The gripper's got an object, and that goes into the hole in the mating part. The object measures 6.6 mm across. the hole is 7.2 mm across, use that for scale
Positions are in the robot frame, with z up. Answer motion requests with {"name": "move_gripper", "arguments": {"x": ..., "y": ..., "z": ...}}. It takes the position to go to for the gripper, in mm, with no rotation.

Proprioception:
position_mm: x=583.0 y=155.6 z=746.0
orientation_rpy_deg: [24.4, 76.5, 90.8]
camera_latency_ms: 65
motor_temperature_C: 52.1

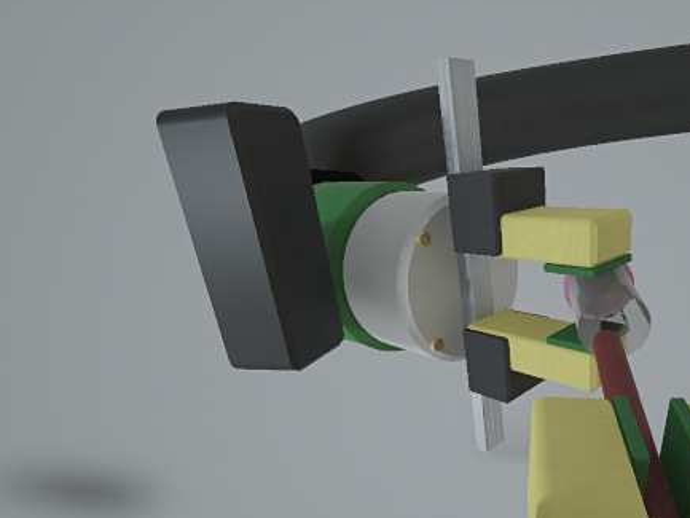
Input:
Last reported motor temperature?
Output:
52.1 C
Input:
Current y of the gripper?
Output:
155.6
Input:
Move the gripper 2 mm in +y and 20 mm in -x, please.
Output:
{"name": "move_gripper", "arguments": {"x": 563.0, "y": 157.6, "z": 746.0}}
